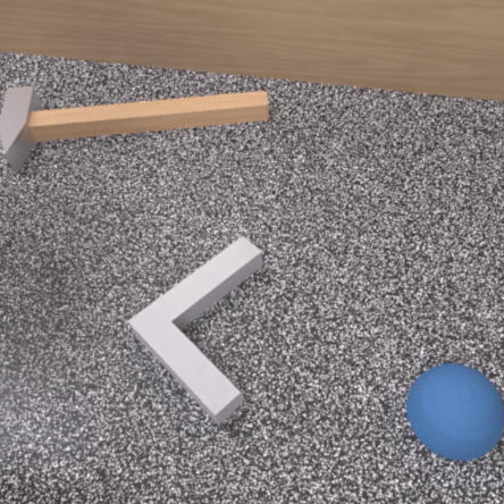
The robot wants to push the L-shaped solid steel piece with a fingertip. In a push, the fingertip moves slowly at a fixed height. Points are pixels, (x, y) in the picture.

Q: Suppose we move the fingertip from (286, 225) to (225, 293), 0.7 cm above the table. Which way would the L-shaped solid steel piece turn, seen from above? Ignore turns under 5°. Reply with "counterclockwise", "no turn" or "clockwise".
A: no turn
